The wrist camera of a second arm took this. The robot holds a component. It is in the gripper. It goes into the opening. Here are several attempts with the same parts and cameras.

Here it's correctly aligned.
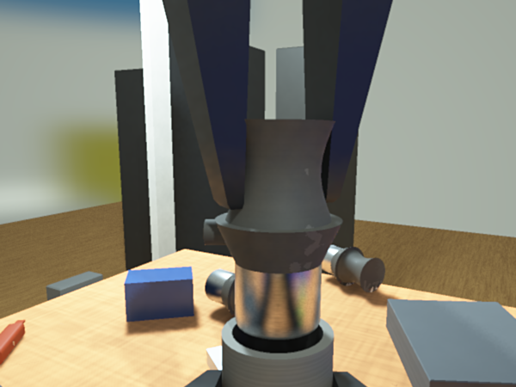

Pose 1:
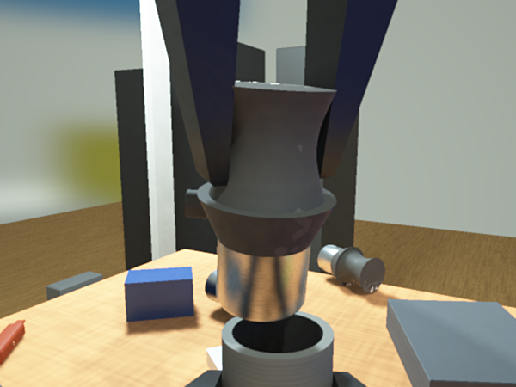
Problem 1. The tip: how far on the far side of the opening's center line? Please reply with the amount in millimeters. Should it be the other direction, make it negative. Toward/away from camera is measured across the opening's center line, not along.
-4.1
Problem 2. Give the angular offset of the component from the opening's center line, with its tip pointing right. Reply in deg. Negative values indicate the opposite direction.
-3.1
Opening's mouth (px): (277, 330)

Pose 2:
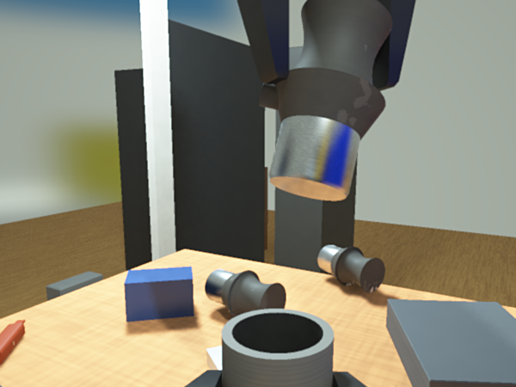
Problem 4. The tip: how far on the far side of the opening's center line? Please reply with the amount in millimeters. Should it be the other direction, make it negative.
+12.2
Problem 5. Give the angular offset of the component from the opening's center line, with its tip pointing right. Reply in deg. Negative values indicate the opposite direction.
-12.1
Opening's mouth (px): (277, 330)

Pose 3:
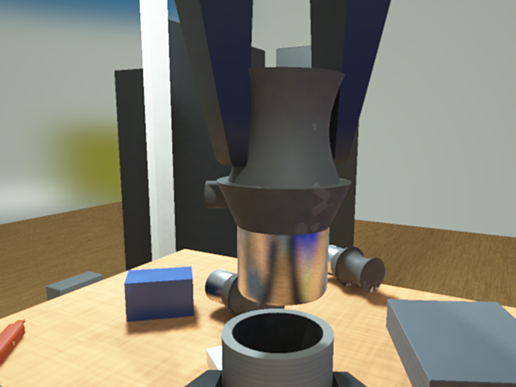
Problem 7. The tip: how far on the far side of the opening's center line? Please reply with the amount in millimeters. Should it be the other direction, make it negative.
-4.5
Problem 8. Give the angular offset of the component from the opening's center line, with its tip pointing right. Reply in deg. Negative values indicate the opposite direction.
-0.2
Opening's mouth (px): (277, 330)

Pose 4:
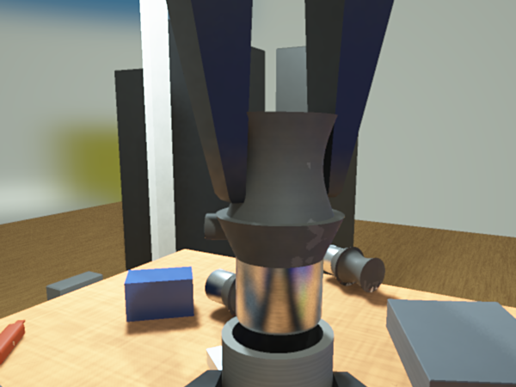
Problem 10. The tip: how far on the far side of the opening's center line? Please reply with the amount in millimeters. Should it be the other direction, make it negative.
-0.8
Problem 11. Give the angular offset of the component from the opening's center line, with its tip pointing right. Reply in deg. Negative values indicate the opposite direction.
-0.2
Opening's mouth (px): (277, 330)

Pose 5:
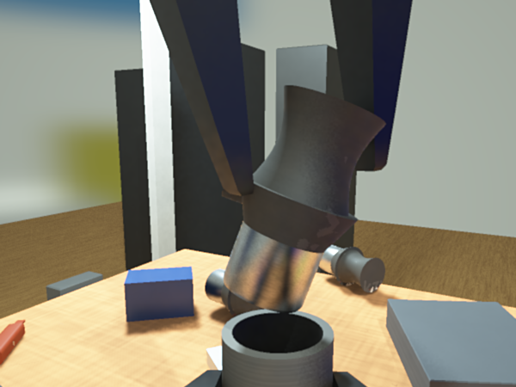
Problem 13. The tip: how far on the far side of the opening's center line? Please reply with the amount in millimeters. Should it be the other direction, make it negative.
+1.8
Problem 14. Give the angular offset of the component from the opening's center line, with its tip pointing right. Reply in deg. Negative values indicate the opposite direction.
-20.3
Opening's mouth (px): (277, 330)

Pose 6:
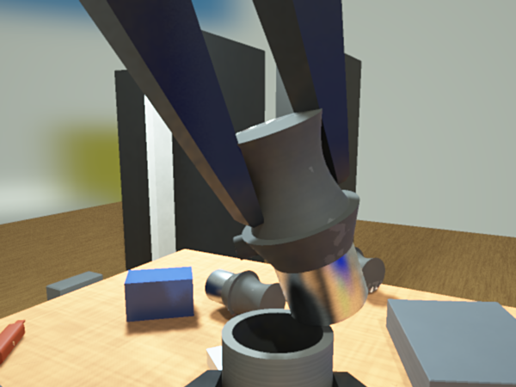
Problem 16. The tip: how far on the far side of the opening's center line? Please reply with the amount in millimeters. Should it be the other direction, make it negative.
+10.5
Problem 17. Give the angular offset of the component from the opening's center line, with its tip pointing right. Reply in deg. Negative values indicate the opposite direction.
+18.6
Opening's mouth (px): (277, 330)

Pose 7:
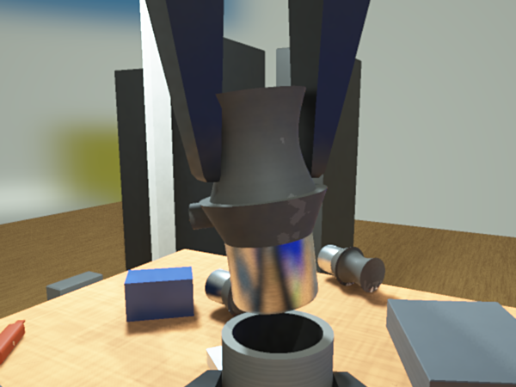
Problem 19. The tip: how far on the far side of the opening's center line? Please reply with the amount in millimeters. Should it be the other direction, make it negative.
+0.2
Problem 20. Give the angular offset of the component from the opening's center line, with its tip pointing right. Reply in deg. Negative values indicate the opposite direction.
+7.4
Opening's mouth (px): (277, 330)
